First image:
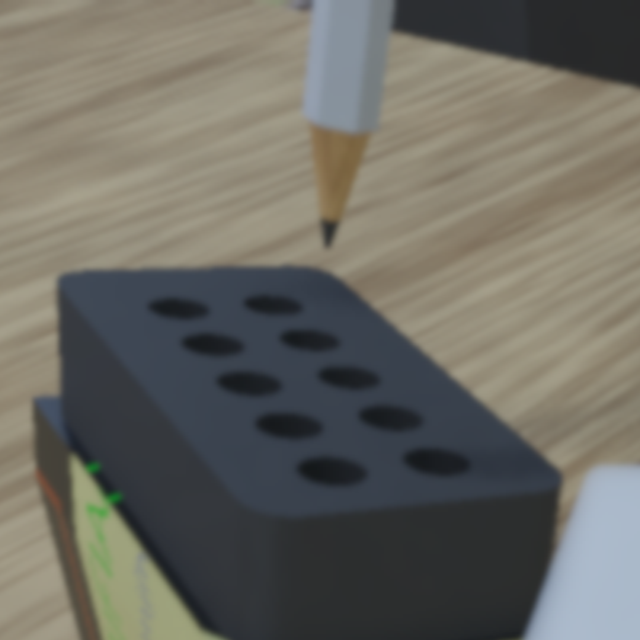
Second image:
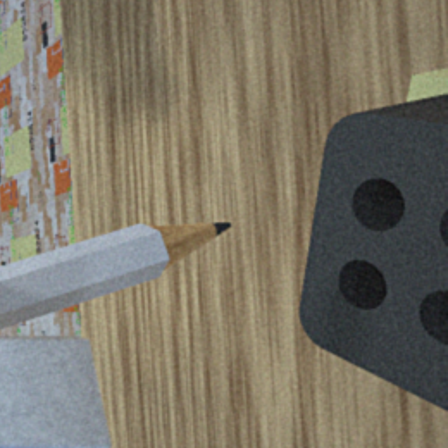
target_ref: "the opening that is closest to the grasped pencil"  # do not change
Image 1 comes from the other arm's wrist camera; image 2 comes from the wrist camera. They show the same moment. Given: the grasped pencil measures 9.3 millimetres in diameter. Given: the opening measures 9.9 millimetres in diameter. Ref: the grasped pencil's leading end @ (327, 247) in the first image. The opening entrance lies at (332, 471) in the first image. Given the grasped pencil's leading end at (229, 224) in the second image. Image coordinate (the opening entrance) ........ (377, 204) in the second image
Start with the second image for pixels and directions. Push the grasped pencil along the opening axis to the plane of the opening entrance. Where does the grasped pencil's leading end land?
(373, 188)

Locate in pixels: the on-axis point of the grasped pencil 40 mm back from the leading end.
(18, 292)

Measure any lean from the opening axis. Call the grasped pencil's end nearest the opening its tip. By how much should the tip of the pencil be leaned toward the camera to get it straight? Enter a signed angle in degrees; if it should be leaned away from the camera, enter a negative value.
-2°

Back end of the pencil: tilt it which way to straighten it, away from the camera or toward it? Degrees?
Toward the camera, 2°

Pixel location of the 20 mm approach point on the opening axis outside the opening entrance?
(289, 227)

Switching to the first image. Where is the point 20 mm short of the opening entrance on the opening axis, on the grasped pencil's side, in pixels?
(339, 333)

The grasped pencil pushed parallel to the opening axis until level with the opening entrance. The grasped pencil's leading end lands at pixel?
(316, 476)

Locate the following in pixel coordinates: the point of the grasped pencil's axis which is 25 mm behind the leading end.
(349, 44)

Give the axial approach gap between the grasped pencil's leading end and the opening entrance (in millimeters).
32.0 mm
